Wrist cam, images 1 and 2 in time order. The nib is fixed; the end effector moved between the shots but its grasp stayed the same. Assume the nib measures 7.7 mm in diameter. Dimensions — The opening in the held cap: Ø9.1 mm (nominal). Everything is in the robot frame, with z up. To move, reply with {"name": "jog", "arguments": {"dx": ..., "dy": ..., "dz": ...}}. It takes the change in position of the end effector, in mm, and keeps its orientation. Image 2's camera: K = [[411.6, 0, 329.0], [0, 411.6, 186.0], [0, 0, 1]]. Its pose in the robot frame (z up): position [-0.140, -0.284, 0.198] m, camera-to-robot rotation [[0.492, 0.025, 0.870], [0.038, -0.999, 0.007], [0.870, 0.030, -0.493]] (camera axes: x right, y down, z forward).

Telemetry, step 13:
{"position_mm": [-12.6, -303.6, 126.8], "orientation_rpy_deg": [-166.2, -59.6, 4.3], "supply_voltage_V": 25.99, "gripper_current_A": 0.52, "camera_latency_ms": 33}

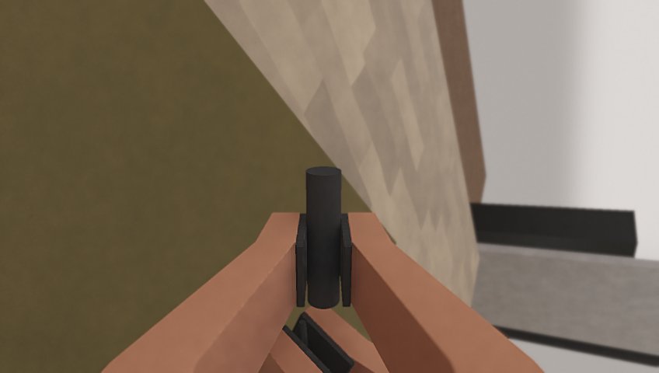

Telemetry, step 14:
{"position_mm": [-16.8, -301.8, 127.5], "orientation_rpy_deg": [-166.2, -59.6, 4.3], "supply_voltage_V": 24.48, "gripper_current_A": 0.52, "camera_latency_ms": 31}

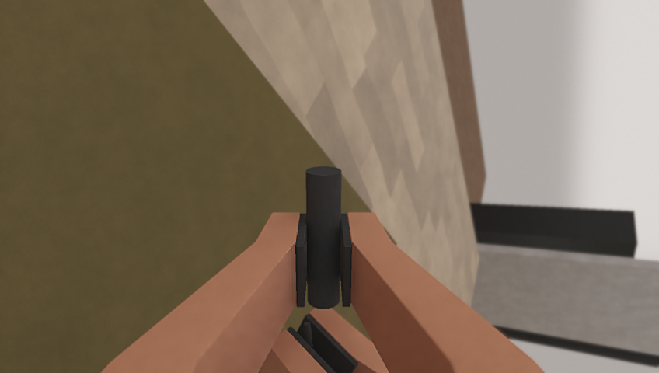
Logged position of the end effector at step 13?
[-12.6, -303.6, 126.8]

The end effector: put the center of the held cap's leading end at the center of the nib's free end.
{"name": "jog", "arguments": {"dx": 3.1, "dy": -10.3, "dz": -8.2}}
